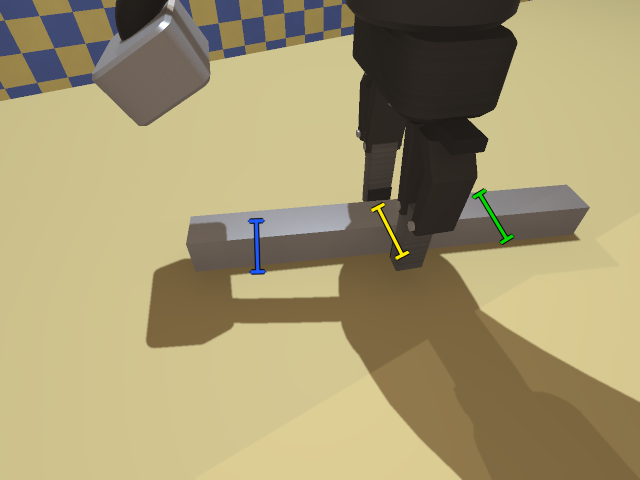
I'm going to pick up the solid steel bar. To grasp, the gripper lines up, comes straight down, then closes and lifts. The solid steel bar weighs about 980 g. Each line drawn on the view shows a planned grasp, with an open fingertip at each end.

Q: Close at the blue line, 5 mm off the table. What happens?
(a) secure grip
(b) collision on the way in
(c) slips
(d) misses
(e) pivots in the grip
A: e
